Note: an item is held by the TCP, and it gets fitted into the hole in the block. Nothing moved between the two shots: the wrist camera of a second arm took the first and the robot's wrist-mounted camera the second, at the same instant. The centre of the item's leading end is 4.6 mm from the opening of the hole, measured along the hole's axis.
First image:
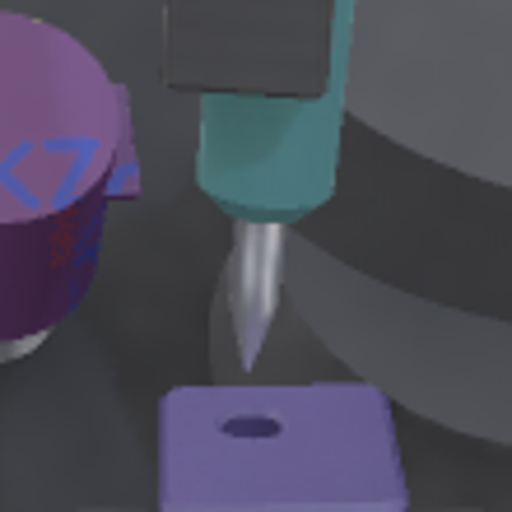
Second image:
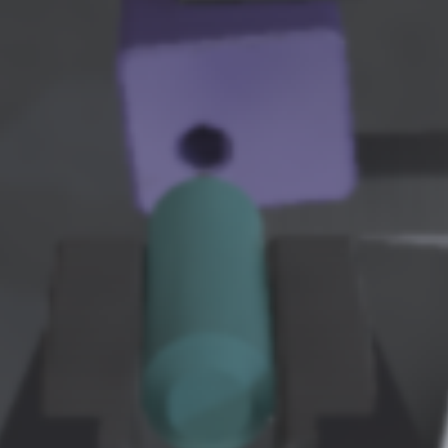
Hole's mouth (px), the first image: (251, 422)
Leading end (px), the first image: (247, 368)
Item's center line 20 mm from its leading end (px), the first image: (271, 122)
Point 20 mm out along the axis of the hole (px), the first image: (251, 179)
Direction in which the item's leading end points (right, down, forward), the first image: [-0.10, 0.88, 0.47]
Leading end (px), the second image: (203, 172)
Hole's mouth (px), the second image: (203, 149)
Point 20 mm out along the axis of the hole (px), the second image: (204, 241)
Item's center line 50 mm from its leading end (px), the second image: (208, 398)
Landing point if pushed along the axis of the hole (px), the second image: (203, 152)
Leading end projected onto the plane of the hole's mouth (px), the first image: (247, 421)
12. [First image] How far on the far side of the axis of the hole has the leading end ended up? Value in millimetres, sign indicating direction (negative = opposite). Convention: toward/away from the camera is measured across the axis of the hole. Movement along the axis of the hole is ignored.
0.0
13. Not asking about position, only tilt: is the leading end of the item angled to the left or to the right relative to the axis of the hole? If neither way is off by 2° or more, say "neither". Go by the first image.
Left
